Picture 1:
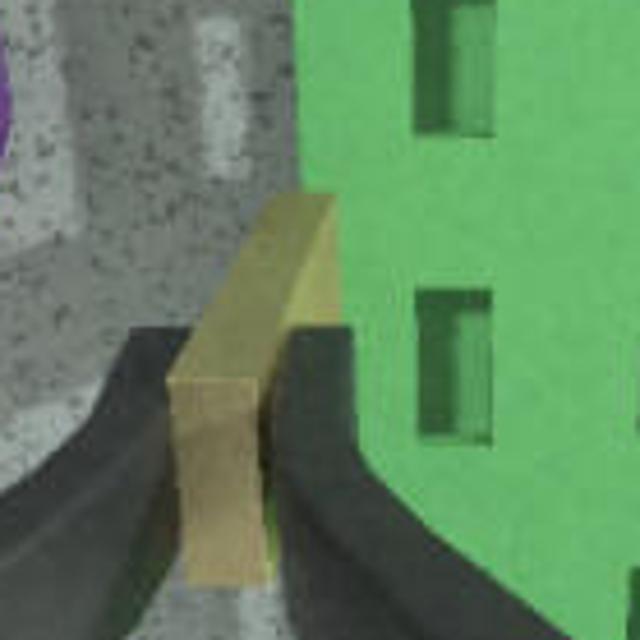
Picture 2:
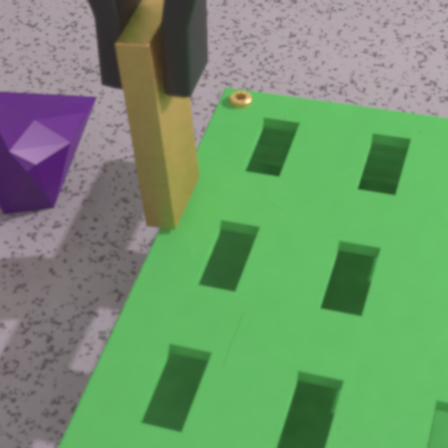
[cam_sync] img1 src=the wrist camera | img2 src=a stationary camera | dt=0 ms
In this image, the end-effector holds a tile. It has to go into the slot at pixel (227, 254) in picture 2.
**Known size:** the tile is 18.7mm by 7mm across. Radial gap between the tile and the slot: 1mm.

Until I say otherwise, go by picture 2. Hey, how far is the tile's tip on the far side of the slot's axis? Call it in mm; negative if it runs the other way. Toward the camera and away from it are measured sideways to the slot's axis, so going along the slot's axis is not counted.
17.5

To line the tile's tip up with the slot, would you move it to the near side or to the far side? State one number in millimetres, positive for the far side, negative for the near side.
-17.5
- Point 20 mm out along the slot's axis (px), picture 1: [460, 454]
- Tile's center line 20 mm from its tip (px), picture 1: [279, 341]

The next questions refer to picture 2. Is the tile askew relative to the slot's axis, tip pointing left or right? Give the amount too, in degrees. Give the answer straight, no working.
Right, 4 degrees
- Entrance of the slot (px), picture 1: [454, 369]
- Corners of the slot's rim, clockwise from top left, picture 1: [415, 288], [493, 286], [492, 446], [417, 447]
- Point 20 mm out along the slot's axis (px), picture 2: [227, 185]
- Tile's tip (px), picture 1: [308, 269]

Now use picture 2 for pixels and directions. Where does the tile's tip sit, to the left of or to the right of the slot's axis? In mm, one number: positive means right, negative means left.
-11.7
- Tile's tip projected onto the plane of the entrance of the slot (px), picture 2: [173, 203]
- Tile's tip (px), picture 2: [173, 201]
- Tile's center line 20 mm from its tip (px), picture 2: [163, 131]
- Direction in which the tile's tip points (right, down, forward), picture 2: [0.16, 0.71, 0.68]
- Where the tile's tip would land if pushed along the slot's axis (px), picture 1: [309, 267]

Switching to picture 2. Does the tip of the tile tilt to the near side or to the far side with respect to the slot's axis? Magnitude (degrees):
Near side, 2 degrees
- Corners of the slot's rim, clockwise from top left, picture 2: [221, 219], [260, 226], [235, 291], [194, 283]
